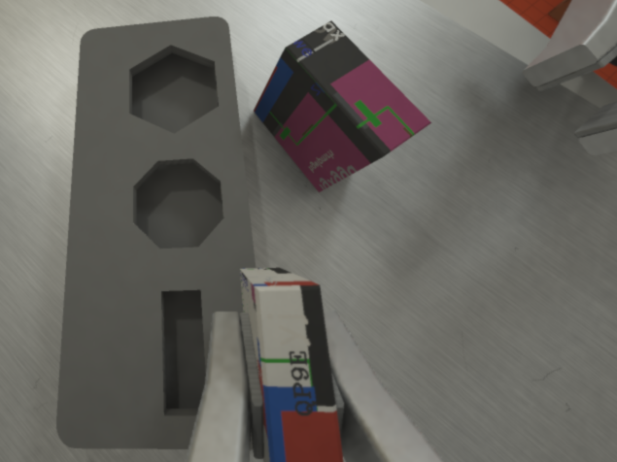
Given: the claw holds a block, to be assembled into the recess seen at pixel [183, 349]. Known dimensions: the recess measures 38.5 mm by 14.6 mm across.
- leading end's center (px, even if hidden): (265, 329)
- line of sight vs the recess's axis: 12 degrees
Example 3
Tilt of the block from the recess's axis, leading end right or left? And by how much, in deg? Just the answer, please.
right, 1 degree
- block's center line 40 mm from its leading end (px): (293, 382)
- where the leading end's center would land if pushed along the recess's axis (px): (258, 323)
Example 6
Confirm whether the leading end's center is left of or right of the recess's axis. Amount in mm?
right, 26.3 mm
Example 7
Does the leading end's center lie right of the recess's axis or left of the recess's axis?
right
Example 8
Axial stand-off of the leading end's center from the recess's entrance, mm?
Hard to tell from nearly end-on: about 6 to 20 mm. A side view would settle it.
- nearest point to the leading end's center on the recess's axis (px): (179, 359)
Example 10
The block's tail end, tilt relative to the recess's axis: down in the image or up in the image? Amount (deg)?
down, 5 degrees
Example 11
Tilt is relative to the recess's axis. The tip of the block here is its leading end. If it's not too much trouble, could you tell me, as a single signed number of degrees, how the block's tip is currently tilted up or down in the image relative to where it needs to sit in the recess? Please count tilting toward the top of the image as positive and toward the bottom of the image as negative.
+5°
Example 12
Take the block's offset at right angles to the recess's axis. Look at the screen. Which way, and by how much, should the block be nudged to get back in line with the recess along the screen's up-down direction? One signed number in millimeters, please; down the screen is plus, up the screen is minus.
+8.7 mm
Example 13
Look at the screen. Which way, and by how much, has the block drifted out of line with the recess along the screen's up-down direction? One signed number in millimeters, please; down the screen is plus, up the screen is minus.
-8.7 mm
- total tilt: 5 degrees
